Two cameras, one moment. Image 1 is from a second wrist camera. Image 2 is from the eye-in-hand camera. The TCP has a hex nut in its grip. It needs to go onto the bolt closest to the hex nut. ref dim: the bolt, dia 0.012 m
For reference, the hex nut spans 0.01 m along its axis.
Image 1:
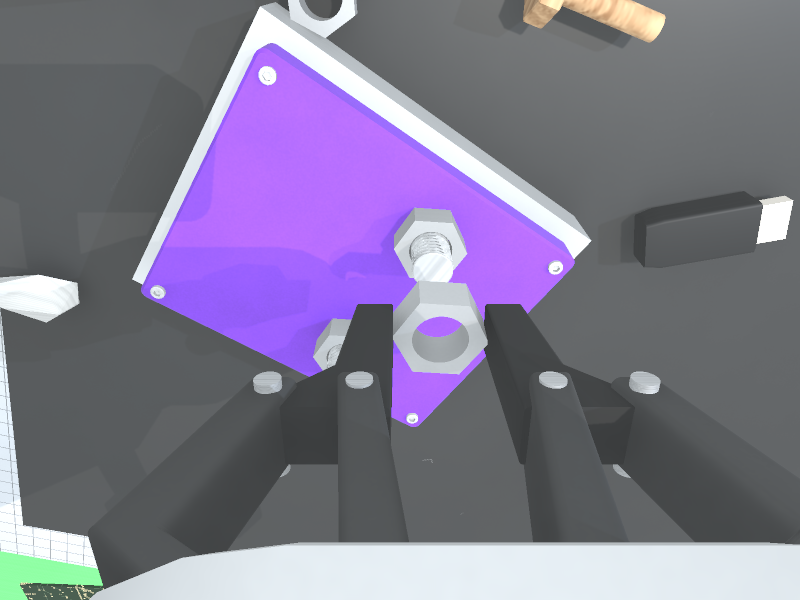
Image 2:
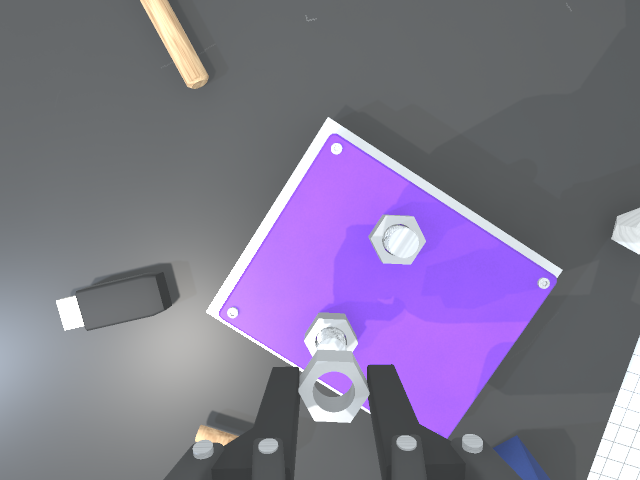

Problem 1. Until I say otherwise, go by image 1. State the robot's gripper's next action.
It's lined up and straight, so push it straight on.
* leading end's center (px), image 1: (437, 315)
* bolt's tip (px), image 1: (432, 271)
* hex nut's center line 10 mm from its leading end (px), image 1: (440, 339)
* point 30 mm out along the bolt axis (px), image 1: (439, 334)
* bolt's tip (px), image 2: (331, 352)
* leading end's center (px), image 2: (333, 378)
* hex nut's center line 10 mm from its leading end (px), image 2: (333, 391)
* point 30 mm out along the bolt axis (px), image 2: (333, 386)
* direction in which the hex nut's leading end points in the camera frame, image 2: [0.00, -0.10, 1.00]
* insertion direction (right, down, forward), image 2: [0.01, -0.09, 1.00]
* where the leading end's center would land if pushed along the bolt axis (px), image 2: (331, 353)
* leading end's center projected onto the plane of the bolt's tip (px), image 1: (432, 270)
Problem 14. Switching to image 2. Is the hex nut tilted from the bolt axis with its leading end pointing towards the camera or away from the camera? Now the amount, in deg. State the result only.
0°
